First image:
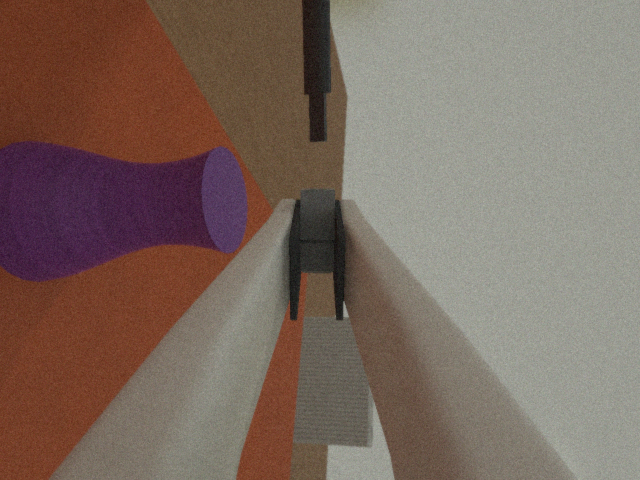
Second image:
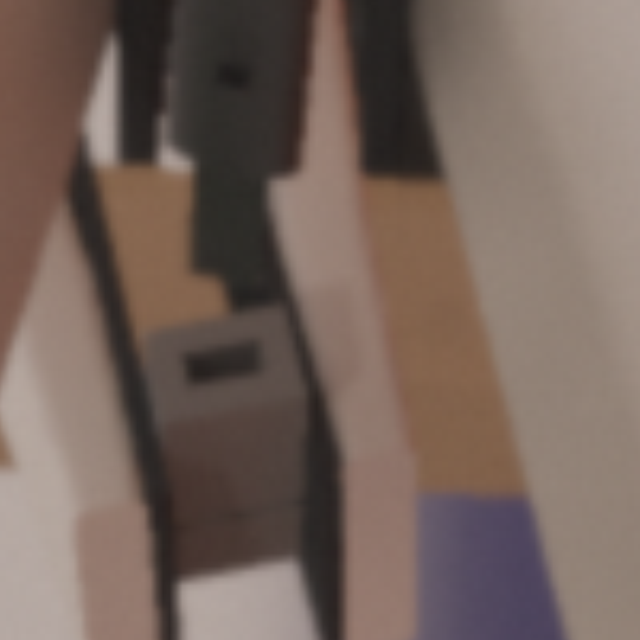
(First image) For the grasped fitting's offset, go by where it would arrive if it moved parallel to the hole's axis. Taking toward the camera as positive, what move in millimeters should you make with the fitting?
1.1 mm

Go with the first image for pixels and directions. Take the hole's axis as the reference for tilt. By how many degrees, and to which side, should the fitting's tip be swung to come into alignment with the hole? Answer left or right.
2 degrees, left

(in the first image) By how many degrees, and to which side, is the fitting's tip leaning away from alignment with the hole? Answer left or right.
2 degrees, right

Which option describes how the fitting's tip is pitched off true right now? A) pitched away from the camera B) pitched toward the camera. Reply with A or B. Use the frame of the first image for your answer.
B

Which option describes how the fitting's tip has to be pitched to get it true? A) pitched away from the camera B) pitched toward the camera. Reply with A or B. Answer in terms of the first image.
A

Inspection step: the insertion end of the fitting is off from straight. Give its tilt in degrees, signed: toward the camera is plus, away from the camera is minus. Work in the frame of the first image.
2°
